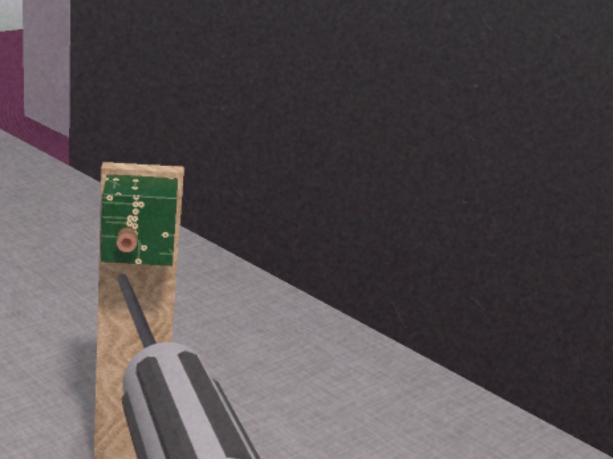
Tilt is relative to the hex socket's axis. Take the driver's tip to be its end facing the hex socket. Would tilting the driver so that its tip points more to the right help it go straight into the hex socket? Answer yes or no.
yes

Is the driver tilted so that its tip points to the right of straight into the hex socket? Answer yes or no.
no

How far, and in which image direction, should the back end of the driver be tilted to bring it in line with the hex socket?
9° to the left

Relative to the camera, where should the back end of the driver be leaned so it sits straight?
Away from the camera

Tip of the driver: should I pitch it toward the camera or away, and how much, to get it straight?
Toward, 11°
